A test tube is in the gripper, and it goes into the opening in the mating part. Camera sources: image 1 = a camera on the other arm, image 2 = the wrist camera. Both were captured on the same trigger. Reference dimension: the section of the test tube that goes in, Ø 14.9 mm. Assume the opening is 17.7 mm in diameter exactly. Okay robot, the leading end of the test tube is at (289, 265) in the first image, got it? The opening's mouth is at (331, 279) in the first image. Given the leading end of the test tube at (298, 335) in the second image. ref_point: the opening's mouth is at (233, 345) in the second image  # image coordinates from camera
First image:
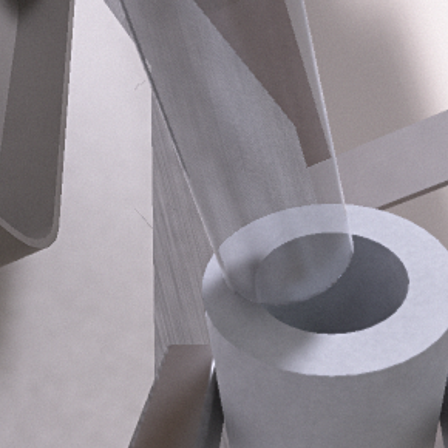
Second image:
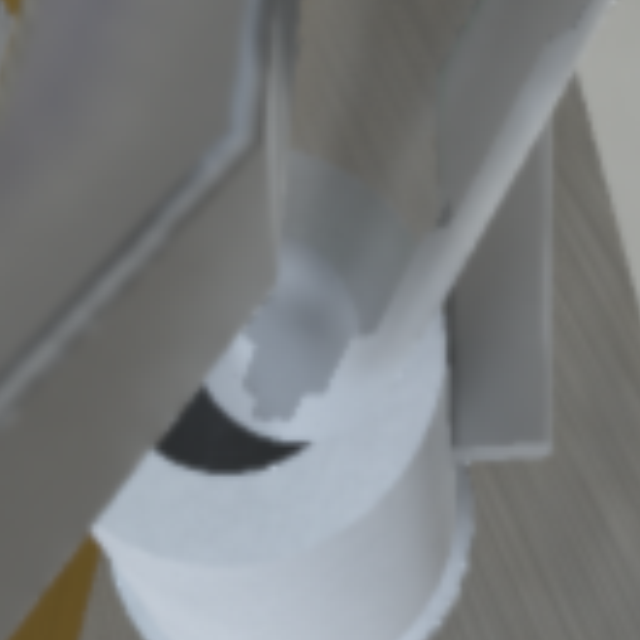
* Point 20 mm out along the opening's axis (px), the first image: (331, 116)
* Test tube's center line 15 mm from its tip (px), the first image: (255, 144)
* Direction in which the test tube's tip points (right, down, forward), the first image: [0.19, 0.66, 0.73]
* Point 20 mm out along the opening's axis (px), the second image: (201, 253)
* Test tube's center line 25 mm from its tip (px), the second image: (344, 220)
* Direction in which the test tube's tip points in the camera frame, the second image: [-0.17, 0.50, 0.85]
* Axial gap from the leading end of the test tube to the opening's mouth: 2.0 mm
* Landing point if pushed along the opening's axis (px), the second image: (300, 343)
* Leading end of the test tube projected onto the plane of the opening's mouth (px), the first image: (290, 278)
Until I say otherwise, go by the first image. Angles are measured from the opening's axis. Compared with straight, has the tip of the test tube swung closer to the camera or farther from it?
closer
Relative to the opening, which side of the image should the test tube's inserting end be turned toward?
Left
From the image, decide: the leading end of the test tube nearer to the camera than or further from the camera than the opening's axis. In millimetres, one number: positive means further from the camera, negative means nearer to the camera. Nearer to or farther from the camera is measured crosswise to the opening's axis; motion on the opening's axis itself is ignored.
0.3
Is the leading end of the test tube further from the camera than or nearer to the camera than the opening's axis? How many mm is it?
0.3 mm further
